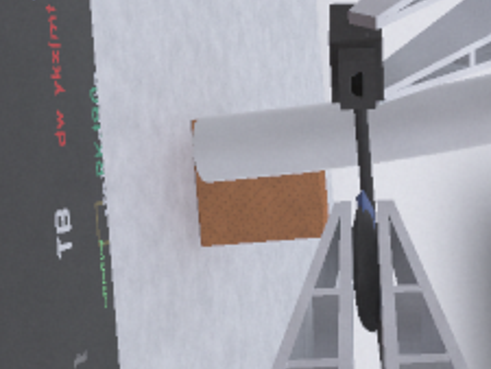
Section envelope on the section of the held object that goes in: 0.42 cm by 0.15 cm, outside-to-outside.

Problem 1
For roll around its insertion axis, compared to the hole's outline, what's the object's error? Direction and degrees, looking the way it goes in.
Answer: Counterclockwise 23°

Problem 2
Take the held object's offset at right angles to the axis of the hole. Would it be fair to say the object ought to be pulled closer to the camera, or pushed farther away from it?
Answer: pulled

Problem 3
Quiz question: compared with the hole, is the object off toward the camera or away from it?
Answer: Away from it

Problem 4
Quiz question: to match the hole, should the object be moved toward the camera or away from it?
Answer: Toward it

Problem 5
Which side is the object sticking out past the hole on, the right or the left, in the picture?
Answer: right
